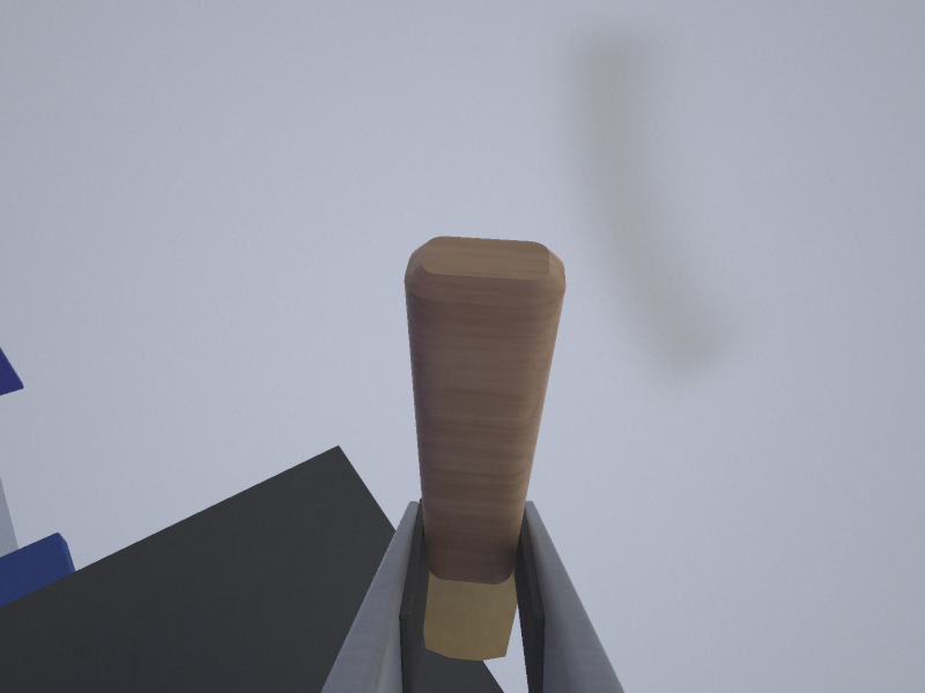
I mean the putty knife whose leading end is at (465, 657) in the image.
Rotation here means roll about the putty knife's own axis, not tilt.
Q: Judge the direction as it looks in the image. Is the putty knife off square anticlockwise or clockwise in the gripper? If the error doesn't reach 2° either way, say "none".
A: clockwise
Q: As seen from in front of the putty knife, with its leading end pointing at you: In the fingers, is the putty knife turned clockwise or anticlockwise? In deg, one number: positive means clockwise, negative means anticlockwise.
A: -4.8
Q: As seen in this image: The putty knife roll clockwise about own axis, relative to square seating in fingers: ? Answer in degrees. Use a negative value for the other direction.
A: 4.8
